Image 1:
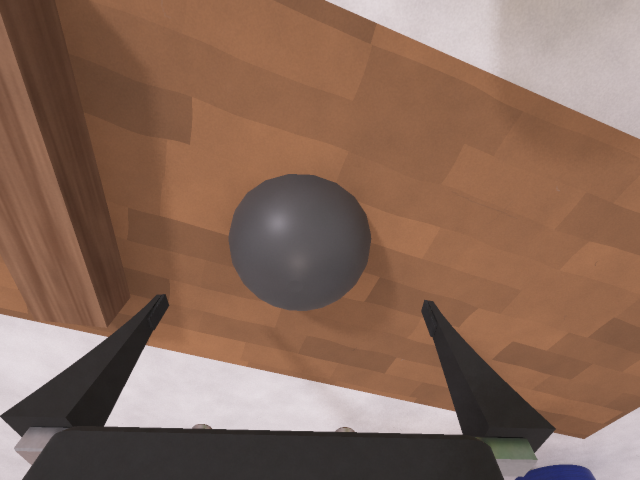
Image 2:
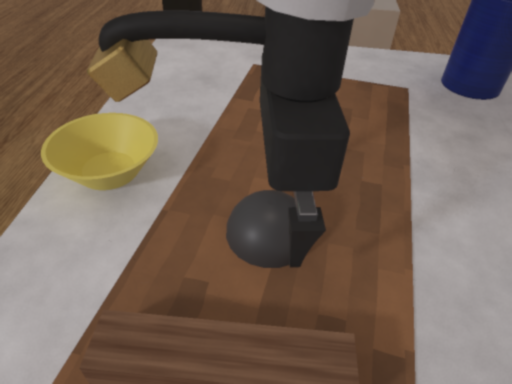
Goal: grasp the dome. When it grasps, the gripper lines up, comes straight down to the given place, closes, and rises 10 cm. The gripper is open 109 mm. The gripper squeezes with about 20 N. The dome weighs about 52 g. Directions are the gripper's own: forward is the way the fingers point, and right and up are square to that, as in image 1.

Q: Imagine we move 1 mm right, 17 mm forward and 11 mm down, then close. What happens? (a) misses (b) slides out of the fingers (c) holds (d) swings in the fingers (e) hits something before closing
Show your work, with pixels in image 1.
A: Open fingertips: [190, 291] and [410, 296]
Their height above the table: 16 mm
Way in: clear.
The fingers overlap it by 14 mm from their tips.
They meet a corner or a slope.
That's too steep for friction to hold.
Answer: b

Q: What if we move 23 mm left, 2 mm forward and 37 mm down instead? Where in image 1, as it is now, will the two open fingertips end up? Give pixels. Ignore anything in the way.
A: [143, 348] and [360, 353]

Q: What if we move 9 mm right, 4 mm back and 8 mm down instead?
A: [189, 319] and [442, 325]
